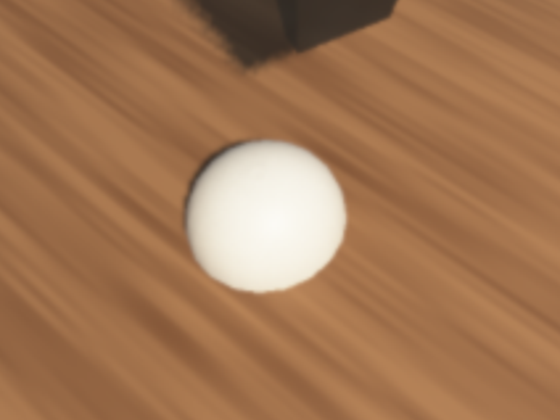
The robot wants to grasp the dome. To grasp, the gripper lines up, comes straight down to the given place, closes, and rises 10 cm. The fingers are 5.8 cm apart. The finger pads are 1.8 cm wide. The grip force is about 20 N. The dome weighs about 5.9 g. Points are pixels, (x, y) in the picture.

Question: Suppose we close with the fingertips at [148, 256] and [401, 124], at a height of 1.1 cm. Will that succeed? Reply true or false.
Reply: false
